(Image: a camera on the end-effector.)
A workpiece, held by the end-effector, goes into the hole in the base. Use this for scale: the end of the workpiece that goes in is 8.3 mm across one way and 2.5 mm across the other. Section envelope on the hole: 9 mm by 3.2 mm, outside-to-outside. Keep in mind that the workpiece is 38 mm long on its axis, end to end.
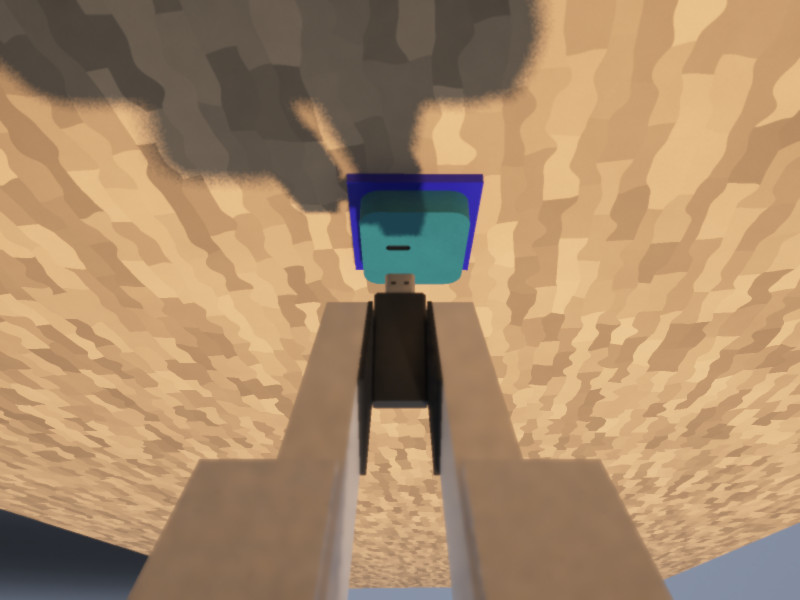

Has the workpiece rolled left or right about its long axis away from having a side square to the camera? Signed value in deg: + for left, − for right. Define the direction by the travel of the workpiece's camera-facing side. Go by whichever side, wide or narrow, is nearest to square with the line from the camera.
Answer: 0

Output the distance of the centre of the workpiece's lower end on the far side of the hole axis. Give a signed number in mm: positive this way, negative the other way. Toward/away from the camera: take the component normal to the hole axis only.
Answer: -35.3

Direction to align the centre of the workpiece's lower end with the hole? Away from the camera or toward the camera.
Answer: away

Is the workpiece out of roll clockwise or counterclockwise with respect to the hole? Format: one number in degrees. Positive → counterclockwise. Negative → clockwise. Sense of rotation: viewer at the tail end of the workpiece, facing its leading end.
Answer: 0

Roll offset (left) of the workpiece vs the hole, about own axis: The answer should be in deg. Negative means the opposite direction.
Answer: 0

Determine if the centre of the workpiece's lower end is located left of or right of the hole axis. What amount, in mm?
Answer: 0.6 mm right
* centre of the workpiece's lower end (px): [399, 275]
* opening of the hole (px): [398, 247]
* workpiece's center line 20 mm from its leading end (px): [399, 338]
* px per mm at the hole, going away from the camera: 1.6
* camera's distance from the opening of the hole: 21.9 cm
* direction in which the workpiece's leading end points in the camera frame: [0.00, -0.86, 0.51]
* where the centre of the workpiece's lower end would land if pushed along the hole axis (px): [399, 181]
